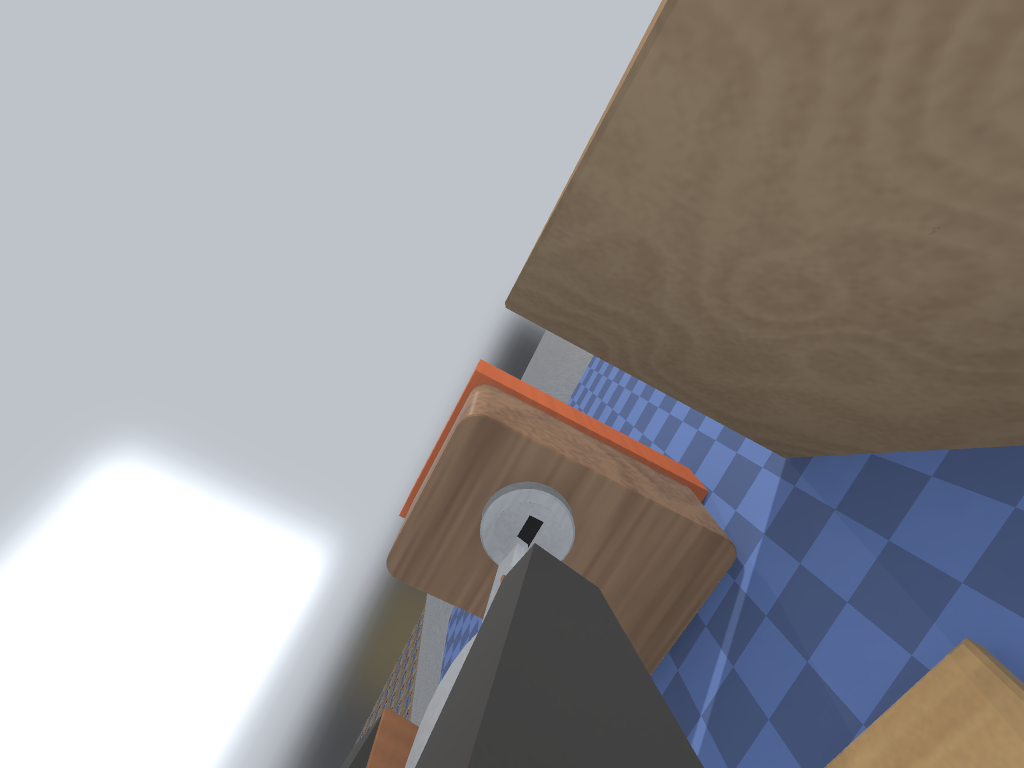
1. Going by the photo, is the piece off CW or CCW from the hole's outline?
It's off 10° CW.

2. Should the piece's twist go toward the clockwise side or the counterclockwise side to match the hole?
counterclockwise

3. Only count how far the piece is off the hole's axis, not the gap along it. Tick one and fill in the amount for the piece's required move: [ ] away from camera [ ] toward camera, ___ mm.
Toward camera, 1.0 mm

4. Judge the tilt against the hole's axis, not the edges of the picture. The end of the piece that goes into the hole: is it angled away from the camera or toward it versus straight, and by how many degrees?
Toward the camera, 6°

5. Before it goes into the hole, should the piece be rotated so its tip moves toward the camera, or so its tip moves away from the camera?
It should be rotated so its tip moves away from the camera.

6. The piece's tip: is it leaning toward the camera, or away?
toward

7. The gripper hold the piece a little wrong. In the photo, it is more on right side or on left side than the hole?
Left side

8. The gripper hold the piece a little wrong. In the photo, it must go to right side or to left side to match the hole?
Right side

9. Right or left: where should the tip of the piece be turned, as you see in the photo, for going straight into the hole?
left

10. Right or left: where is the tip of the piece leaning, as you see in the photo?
right
